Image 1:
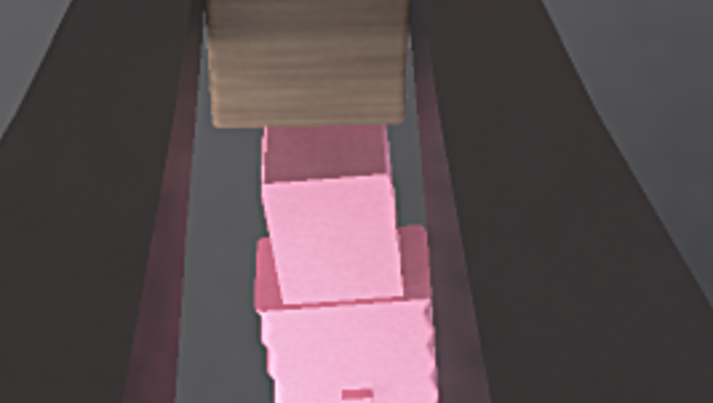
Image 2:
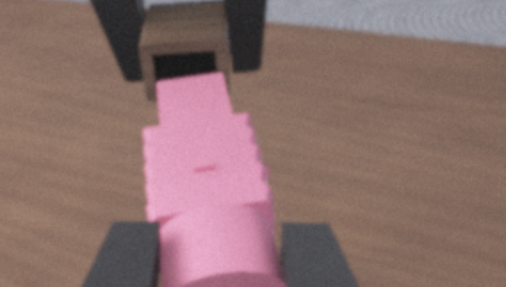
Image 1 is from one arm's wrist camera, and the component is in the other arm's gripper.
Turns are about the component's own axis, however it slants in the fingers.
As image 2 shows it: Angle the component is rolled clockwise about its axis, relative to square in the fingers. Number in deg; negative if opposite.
-6
